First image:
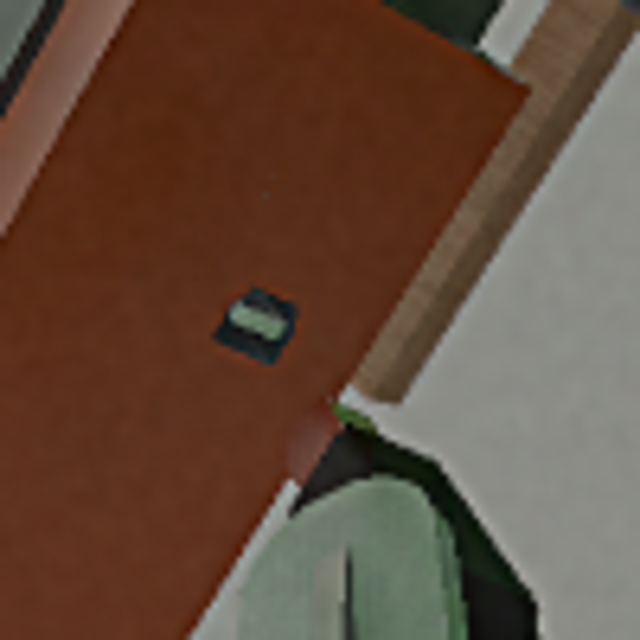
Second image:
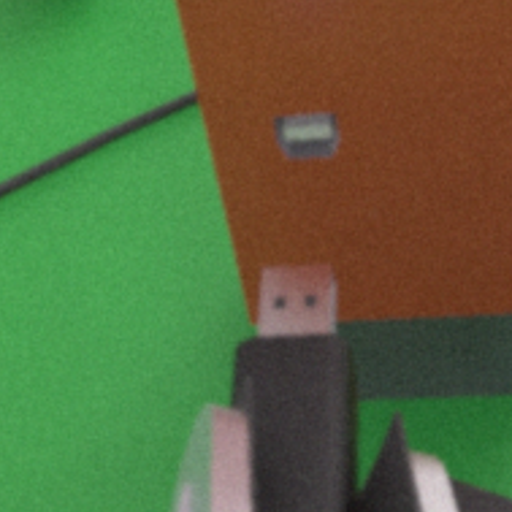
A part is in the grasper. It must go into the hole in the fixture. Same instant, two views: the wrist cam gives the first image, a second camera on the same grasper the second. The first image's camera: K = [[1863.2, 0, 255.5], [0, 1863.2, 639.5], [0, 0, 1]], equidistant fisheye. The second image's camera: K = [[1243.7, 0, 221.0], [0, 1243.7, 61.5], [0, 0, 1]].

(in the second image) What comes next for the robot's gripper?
It's lined up and straight, so guide it straight in.
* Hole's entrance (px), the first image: (259, 324)
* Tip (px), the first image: (327, 435)
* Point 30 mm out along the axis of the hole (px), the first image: (337, 449)
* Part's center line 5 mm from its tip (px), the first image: (342, 458)
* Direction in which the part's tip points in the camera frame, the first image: [-0.26, -0.55, 0.79]
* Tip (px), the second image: (300, 285)
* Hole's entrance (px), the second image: (307, 136)
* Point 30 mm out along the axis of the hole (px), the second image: (300, 307)
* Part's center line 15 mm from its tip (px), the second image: (296, 389)
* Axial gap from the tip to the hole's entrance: 27 mm
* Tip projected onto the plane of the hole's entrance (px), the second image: (307, 136)
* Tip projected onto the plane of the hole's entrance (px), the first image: (258, 325)
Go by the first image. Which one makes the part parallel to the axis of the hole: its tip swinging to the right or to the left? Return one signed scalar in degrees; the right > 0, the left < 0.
0
